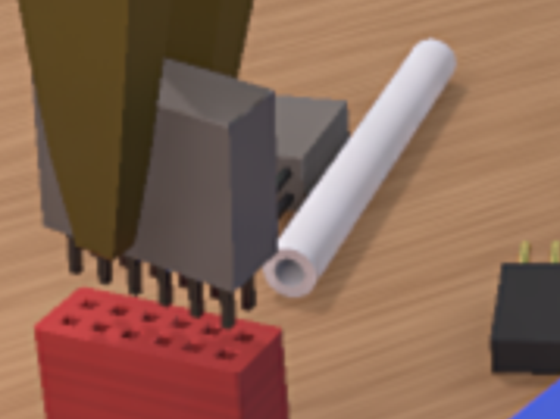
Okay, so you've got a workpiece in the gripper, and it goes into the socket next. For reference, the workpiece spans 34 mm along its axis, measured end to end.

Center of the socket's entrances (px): (156, 327)

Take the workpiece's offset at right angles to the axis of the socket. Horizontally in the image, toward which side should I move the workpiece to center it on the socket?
The left.

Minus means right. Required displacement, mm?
1.2 mm

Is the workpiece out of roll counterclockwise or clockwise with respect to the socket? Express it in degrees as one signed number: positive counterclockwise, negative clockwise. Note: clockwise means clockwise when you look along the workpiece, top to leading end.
-4.0
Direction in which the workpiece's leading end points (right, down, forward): [0.06, 0.89, 0.46]

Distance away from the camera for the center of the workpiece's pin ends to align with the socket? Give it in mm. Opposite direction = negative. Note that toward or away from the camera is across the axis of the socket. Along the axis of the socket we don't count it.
0.9
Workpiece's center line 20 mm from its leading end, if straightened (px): (147, 159)

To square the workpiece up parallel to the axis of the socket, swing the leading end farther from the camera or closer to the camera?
Closer
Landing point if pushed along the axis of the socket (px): (165, 330)
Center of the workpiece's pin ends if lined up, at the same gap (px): (151, 287)
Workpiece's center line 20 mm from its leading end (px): (155, 165)

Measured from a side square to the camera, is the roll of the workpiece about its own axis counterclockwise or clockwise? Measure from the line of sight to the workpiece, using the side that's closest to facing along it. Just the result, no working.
Clockwise

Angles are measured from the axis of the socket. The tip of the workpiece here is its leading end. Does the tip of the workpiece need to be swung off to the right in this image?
Yes.
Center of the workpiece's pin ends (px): (161, 289)

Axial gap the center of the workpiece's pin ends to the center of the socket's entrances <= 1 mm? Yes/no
No
